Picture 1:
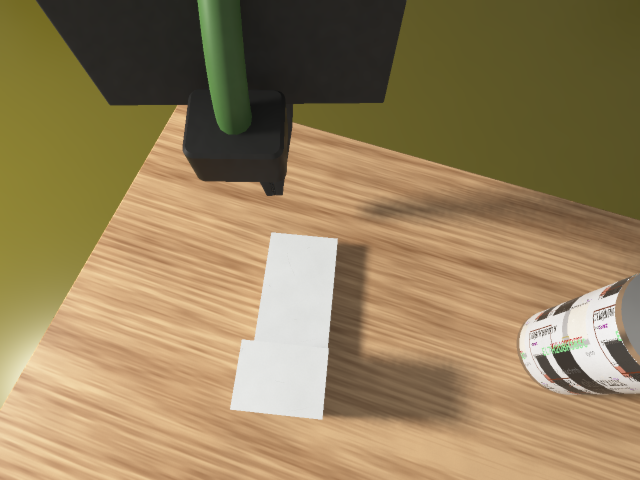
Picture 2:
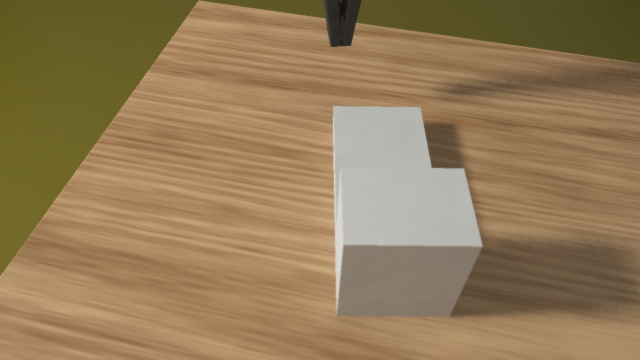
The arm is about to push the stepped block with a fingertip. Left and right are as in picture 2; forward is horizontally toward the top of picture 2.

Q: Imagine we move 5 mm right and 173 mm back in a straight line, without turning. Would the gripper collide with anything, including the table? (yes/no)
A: yes
